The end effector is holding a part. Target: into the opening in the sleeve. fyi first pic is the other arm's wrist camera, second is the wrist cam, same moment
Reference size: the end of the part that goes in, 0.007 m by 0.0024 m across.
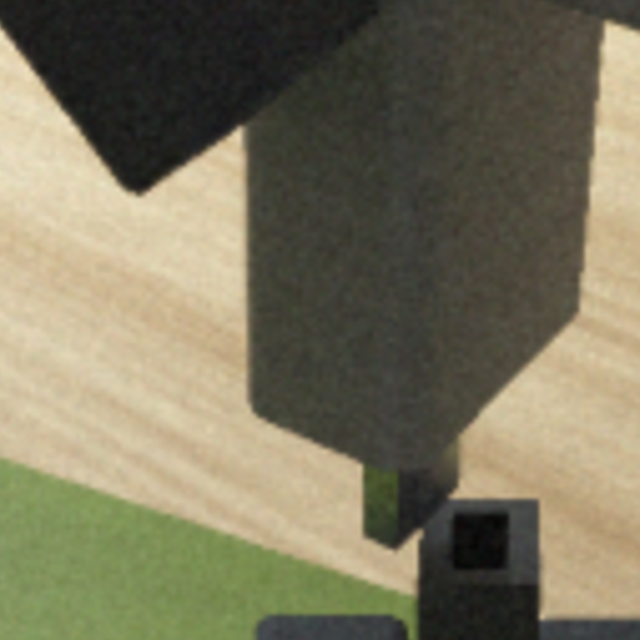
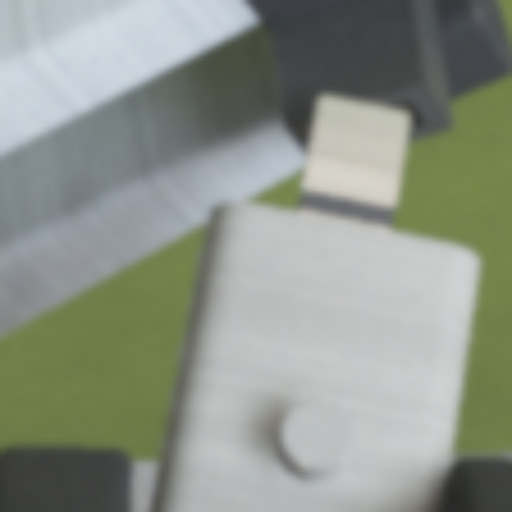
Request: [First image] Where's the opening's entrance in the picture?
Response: (479, 539)

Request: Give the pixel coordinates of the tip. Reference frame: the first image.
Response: (411, 514)

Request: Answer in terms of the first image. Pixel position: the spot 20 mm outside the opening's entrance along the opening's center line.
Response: (489, 215)

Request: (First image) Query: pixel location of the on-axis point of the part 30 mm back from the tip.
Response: (427, 80)

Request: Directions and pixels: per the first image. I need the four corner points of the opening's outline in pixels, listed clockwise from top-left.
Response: (452, 510), (508, 511), (508, 569), (450, 568)

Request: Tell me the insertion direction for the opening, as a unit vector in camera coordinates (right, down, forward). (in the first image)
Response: [0.00, 0.92, 0.40]

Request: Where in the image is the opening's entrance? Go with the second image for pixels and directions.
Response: (369, 128)

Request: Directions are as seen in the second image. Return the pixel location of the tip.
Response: (363, 110)

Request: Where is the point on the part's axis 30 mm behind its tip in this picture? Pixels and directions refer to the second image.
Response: (299, 475)

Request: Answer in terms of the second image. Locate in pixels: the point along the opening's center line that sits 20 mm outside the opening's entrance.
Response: (401, 348)

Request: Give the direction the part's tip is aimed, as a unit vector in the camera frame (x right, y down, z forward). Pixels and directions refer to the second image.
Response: [0.18, -0.91, 0.37]

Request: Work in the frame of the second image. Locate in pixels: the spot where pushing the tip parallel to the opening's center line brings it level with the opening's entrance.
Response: (361, 98)

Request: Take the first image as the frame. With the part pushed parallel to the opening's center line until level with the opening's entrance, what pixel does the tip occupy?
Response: (410, 531)

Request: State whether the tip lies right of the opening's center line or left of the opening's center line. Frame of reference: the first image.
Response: Left

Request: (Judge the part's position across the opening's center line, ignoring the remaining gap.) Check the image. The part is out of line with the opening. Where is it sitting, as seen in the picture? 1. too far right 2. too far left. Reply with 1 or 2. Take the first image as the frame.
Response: 2

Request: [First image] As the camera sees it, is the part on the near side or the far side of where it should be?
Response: the far side

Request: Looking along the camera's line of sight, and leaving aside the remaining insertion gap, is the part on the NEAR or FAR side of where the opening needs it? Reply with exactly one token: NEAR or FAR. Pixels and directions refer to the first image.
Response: FAR

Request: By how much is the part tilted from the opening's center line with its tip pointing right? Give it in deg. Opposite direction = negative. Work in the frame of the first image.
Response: -1

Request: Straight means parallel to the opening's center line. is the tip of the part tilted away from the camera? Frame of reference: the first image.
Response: yes

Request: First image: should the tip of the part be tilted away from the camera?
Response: no

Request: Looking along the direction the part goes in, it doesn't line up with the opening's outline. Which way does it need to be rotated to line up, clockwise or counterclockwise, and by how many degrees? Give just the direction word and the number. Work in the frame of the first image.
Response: counterclockwise 30

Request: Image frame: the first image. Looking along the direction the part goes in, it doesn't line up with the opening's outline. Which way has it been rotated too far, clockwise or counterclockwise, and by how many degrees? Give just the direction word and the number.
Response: clockwise 30
